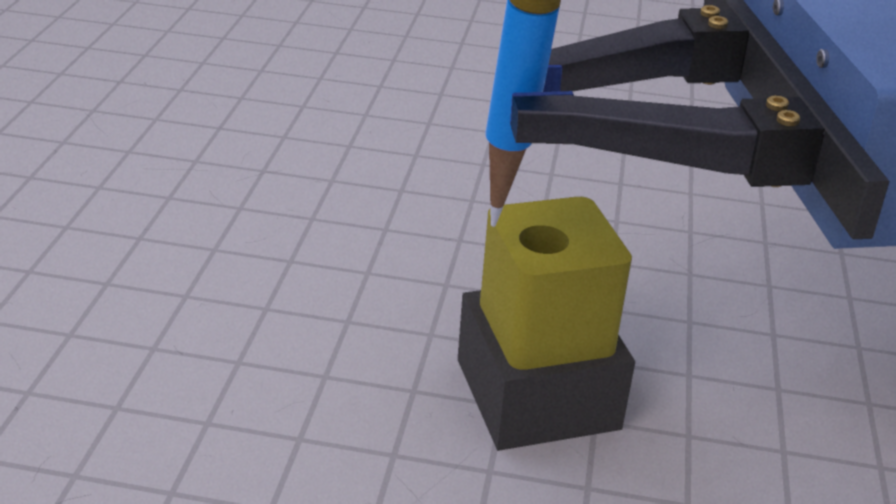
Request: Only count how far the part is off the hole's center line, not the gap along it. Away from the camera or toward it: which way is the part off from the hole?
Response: toward
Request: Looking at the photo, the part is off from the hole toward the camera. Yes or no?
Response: Yes
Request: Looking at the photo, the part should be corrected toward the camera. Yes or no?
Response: No
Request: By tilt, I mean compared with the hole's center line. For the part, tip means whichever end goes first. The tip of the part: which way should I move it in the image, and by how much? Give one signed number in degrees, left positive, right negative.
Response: -4°
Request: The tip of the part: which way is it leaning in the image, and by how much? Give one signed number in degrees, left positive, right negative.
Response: 4°
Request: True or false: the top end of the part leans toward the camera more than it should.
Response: True
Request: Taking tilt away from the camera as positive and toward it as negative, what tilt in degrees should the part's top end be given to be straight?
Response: +6°
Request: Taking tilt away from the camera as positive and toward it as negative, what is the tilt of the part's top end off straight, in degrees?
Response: -6°
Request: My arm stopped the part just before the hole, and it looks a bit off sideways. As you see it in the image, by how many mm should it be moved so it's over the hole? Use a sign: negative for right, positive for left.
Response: -16 mm
